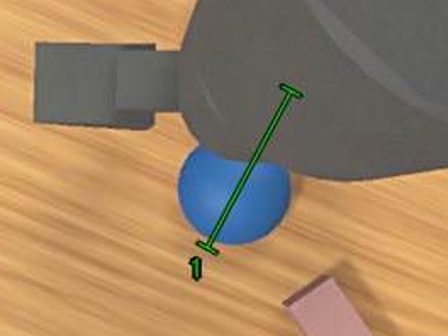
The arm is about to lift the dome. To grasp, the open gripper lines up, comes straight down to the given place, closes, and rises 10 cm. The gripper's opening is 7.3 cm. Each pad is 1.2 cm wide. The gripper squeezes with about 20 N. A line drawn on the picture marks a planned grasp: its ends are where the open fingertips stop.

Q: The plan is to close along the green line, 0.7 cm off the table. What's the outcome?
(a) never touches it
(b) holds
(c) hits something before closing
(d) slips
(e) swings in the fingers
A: b
